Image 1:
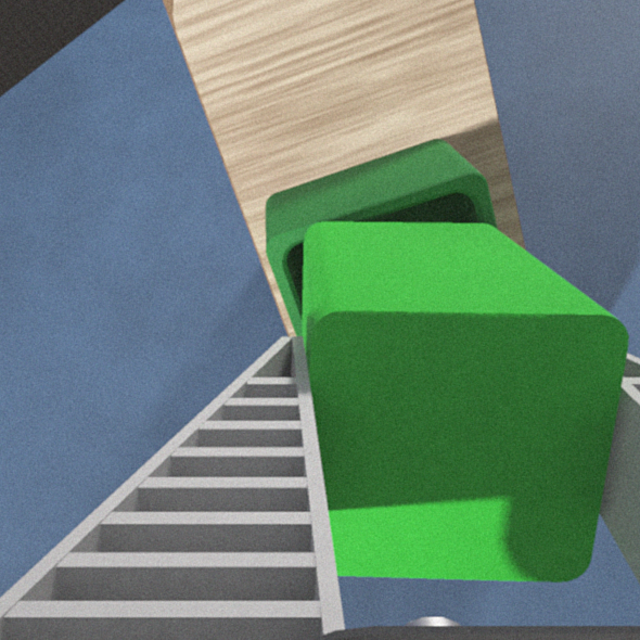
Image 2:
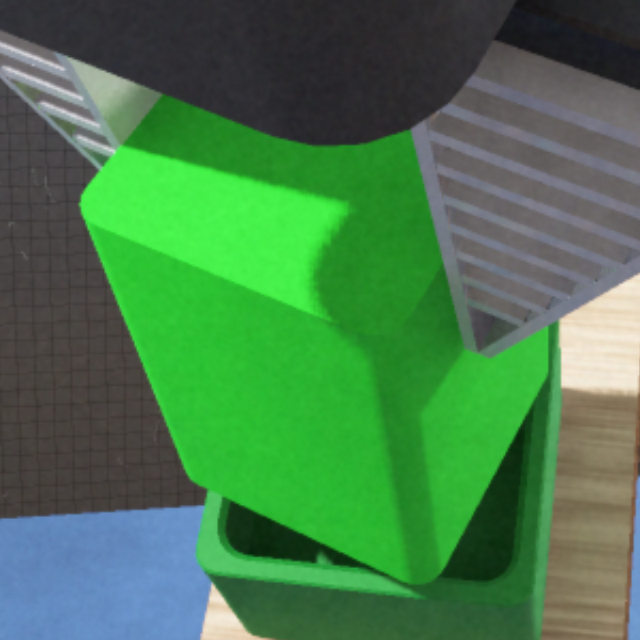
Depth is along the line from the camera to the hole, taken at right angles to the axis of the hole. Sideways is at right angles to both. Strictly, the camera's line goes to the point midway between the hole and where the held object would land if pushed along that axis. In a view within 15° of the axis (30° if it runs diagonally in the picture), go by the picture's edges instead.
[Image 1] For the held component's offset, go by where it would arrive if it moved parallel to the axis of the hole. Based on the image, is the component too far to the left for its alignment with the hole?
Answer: Yes

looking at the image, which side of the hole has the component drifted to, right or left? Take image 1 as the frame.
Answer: left

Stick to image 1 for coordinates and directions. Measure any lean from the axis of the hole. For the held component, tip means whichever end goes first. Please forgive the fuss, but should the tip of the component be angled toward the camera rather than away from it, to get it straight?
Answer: Yes

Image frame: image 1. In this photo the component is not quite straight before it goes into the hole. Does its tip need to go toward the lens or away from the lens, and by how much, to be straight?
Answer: Toward the lens, 7°

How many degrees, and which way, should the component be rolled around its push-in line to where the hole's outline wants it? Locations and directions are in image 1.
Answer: 19° counterclockwise.

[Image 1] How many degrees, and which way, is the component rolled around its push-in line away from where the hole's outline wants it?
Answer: 19° clockwise.
